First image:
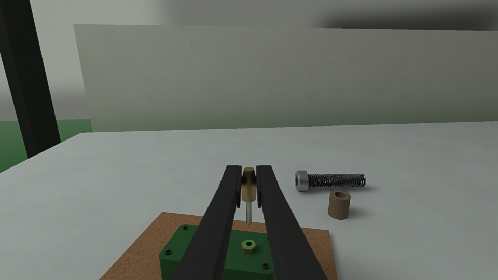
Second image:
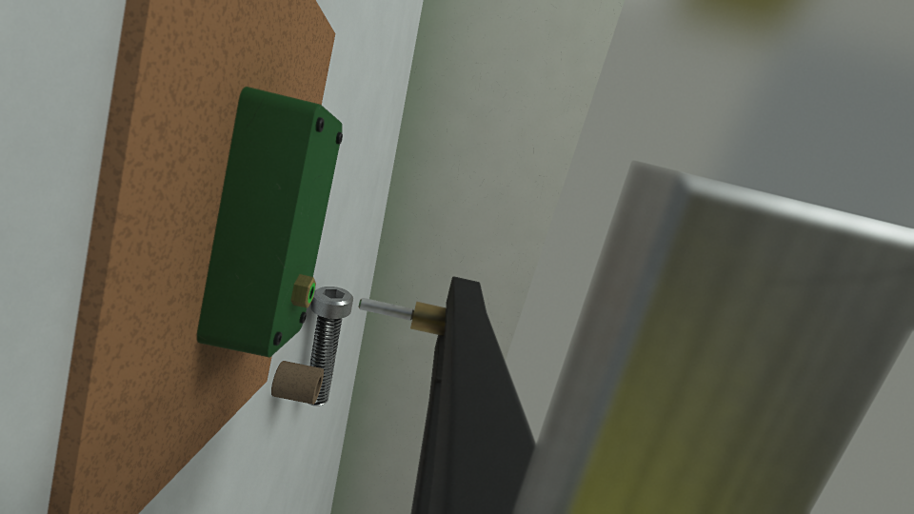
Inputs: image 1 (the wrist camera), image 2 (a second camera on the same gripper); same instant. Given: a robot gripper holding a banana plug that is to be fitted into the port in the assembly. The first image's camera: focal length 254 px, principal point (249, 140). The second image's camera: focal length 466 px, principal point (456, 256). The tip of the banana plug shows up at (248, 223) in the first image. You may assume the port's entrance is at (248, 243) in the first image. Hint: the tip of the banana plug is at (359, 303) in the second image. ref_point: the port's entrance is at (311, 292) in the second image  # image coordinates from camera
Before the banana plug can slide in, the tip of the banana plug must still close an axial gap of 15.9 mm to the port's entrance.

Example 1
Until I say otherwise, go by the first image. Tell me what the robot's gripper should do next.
It's lined up and straight, so slide it straight in.
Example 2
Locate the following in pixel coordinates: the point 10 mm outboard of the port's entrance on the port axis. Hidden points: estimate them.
(248, 230)
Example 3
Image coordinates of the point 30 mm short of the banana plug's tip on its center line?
(248, 181)
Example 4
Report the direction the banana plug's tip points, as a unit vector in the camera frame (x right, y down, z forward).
[0.00, 0.96, 0.29]
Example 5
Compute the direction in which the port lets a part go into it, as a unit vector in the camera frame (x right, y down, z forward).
[0.00, 0.96, 0.29]
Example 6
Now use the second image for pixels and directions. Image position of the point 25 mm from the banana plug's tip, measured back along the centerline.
(433, 319)
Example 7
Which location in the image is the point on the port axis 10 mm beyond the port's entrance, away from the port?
(341, 299)
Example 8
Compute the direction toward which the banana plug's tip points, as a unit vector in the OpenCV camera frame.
[-0.97, -0.22, -0.06]
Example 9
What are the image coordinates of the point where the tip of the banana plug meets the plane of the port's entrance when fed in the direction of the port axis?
(311, 292)
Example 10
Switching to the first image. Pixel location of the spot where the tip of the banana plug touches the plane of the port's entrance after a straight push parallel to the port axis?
(248, 243)
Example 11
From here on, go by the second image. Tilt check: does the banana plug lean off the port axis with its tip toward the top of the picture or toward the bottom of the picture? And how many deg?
0 degrees
